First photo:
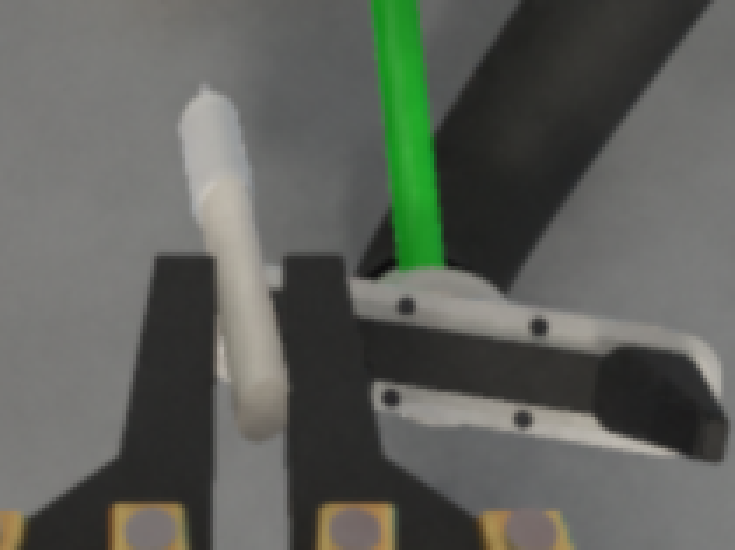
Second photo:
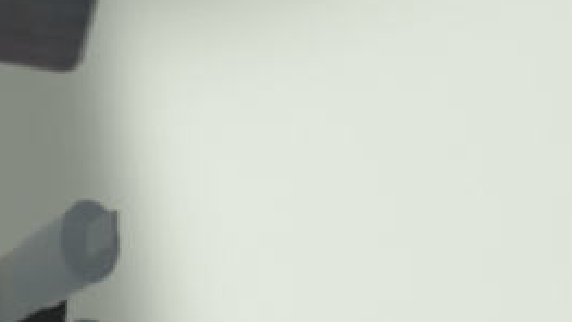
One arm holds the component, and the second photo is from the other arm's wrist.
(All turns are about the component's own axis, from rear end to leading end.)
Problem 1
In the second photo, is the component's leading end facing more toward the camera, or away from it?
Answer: toward
